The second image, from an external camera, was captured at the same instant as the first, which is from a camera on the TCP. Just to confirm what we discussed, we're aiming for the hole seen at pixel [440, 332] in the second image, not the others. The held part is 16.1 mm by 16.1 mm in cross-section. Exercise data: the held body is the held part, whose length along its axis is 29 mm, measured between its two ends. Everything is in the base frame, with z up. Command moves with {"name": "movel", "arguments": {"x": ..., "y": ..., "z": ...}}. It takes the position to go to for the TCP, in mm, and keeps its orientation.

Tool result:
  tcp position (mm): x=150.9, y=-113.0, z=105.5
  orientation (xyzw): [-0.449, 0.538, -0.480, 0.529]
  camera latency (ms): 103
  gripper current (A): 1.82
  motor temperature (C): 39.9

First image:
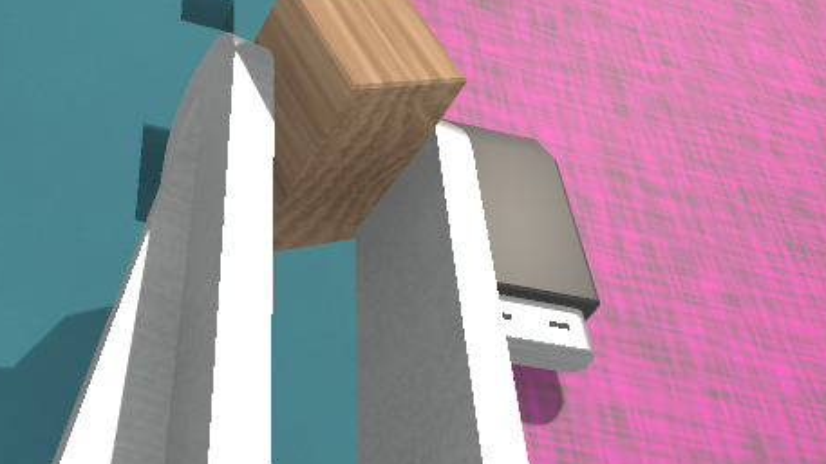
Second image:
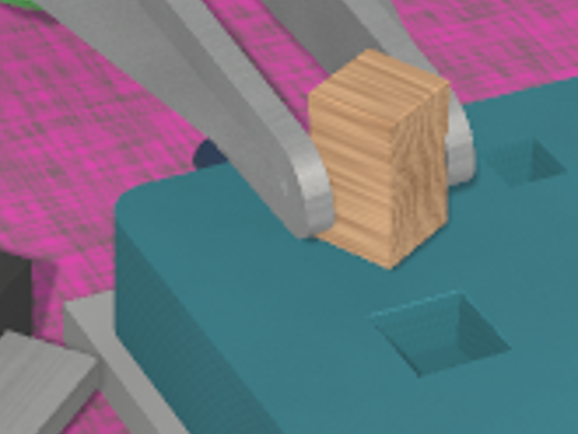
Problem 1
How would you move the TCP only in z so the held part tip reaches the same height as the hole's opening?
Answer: {"name": "movel", "arguments": {"x": 150.9, "y": -113.0, "z": 91.4}}
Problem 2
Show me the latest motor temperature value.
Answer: 39.9 C
